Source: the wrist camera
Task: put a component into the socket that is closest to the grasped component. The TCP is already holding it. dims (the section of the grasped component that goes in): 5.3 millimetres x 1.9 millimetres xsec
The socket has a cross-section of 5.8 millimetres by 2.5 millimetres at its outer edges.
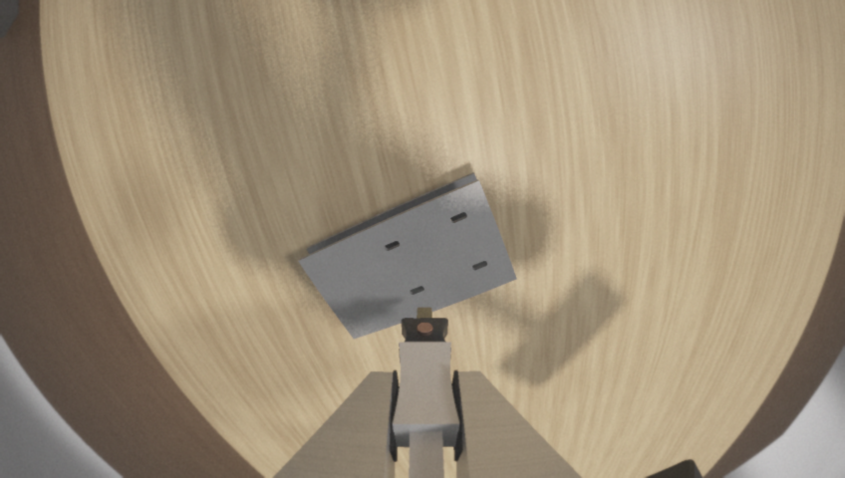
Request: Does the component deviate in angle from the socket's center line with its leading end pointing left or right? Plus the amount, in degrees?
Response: 0°

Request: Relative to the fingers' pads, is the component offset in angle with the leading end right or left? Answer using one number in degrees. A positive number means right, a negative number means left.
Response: 0

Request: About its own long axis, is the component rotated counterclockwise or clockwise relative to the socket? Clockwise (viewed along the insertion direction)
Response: Clockwise

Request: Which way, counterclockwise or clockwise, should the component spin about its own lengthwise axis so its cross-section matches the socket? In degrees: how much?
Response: Counterclockwise, 25°

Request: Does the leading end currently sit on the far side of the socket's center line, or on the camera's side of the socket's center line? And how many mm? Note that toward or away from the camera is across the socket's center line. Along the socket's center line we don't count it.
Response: Far side, 0.3 mm

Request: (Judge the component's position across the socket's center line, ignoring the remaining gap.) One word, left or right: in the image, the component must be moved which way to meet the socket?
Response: left

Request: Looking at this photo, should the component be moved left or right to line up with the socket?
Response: It should be moved left.
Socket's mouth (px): [416, 290]
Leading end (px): [424, 309]
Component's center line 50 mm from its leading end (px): [425, 431]
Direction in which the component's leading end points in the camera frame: [0.00, -0.42, 0.91]
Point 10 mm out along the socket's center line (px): [416, 305]
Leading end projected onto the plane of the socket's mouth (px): [424, 291]
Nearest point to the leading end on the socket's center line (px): [416, 308]
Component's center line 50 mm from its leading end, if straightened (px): [425, 431]
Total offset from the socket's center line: 2.8 mm
